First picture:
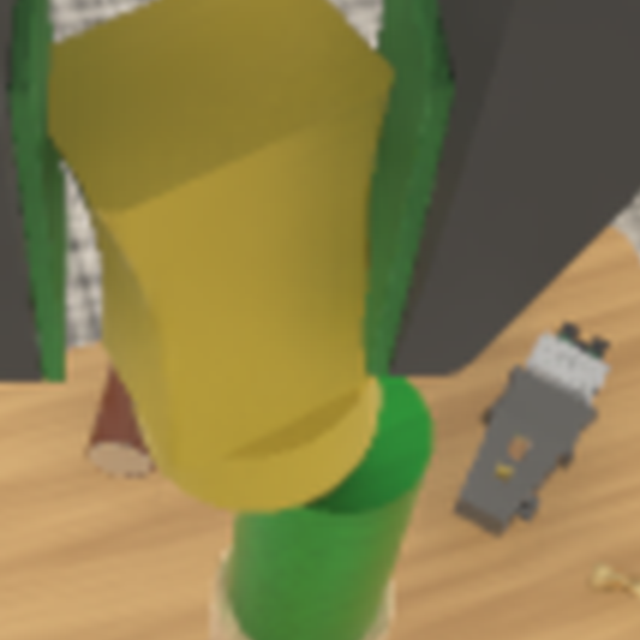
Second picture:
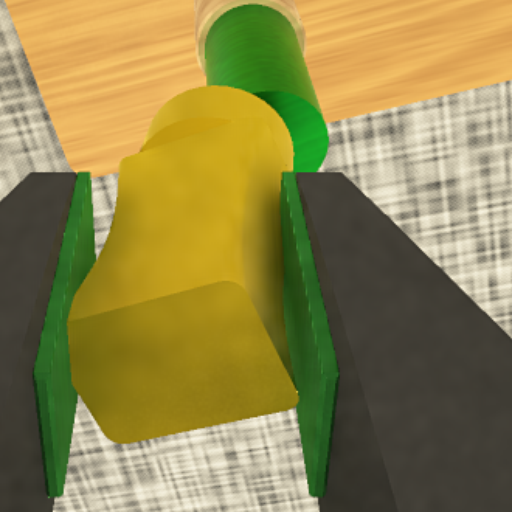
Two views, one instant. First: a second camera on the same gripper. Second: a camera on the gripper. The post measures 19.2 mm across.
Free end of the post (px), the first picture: (339, 429)
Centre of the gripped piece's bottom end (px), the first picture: (259, 407)
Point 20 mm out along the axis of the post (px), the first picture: (363, 313)
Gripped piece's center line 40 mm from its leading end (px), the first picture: (210, 130)
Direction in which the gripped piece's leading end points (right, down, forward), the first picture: [0.15, 0.60, 0.79]
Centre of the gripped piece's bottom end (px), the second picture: (219, 151)
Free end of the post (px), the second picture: (269, 144)
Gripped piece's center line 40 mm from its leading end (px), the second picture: (179, 327)
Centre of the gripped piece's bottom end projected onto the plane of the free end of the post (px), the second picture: (218, 140)
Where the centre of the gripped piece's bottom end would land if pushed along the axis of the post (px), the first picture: (257, 425)

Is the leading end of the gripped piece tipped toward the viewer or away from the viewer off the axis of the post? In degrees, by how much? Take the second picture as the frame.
Away, 1°

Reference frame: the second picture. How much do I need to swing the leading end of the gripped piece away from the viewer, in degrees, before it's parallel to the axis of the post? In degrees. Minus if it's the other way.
-1

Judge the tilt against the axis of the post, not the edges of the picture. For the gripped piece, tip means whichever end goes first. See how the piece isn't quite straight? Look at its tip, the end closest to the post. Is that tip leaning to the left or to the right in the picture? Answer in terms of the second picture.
Right

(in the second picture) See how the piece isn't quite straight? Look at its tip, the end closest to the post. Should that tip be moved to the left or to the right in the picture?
Left

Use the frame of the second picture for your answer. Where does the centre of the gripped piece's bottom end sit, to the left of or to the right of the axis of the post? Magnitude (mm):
Left, 8.1 mm

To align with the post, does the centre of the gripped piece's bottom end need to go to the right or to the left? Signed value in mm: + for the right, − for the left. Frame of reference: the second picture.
8.1

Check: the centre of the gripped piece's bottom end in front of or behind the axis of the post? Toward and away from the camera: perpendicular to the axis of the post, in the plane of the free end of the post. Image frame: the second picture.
In front

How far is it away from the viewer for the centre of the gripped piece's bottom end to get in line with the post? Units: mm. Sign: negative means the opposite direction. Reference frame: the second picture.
1.8
